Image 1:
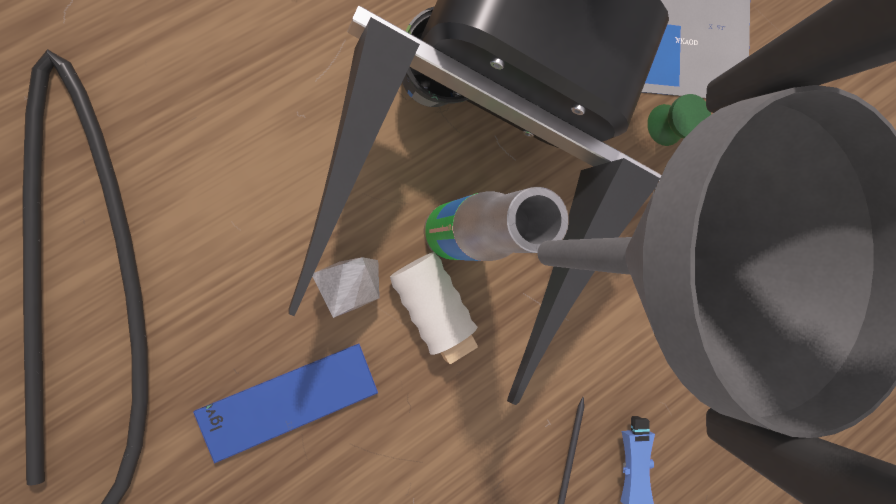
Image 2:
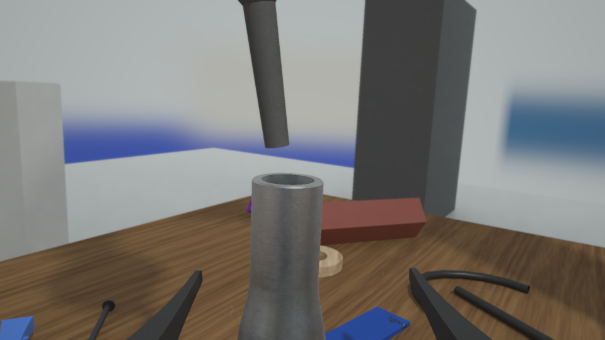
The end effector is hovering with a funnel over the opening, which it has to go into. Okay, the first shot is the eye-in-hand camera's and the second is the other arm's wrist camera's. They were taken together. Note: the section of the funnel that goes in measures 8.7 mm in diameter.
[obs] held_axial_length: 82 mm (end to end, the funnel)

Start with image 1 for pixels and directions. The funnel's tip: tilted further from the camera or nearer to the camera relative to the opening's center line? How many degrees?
nearer, 9 degrees
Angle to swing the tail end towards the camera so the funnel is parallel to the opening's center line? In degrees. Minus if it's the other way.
9
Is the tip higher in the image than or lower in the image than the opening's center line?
lower
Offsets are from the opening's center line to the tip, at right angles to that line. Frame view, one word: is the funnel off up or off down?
down
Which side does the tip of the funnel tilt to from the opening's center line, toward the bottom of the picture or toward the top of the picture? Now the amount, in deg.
up, 2 degrees
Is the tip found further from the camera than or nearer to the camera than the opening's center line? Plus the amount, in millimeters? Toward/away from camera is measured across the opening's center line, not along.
nearer, 1 mm
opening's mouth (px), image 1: (538, 219)
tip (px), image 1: (548, 253)
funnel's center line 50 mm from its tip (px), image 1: (679, 257)
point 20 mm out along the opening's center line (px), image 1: (567, 216)
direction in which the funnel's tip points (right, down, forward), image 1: [-0.39, -0.02, 0.92]
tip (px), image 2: (277, 145)
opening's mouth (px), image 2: (287, 179)
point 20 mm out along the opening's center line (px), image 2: (290, 104)
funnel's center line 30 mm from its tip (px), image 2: (263, 36)
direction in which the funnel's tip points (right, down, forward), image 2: [0.11, 0.97, 0.22]
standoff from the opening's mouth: 8 mm
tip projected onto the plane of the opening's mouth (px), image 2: (276, 172)
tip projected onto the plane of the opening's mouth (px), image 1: (537, 253)
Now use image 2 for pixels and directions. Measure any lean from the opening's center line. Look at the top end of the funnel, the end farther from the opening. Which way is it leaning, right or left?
Left
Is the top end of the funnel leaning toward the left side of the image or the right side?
Left side
